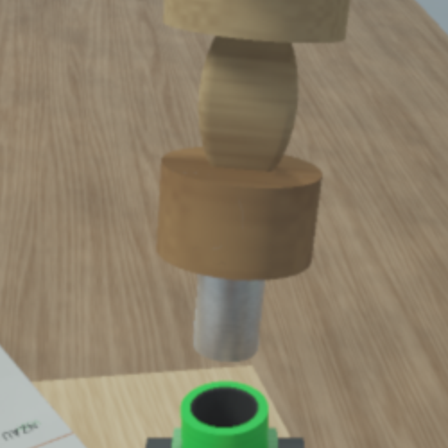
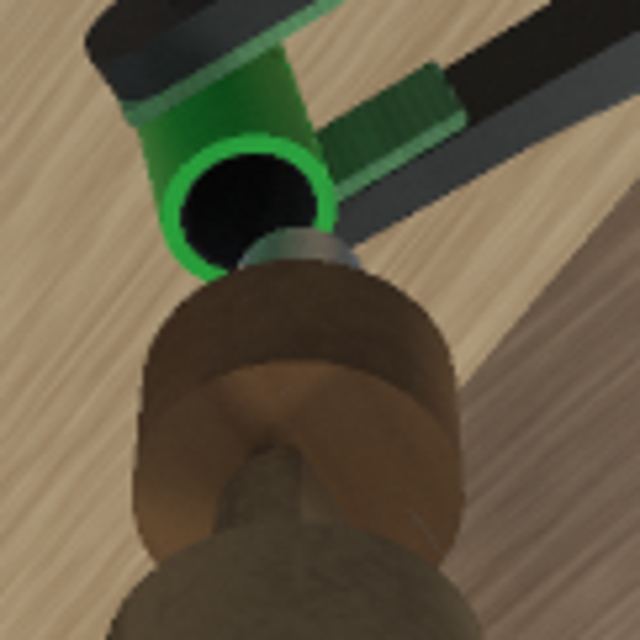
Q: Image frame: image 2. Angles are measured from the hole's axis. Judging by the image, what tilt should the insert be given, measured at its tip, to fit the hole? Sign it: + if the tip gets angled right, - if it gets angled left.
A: -10°

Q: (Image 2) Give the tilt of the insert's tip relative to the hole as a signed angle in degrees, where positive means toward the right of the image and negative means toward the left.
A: +10°

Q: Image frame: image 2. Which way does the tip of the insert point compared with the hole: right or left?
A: Right

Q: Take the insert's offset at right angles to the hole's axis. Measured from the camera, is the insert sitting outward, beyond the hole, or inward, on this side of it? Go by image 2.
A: Inward

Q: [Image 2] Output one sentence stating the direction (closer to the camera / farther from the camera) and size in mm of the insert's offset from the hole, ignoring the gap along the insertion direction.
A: The insert is 1.0 mm closer to the camera.

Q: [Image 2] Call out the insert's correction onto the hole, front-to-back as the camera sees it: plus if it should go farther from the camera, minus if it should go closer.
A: +1.0 mm

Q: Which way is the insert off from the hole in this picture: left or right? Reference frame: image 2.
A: right

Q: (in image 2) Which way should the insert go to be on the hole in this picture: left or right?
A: left

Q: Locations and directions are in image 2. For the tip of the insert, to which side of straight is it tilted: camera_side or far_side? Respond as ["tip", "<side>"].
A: ["tip", "far_side"]

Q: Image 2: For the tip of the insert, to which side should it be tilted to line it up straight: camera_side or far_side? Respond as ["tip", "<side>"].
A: ["tip", "camera_side"]
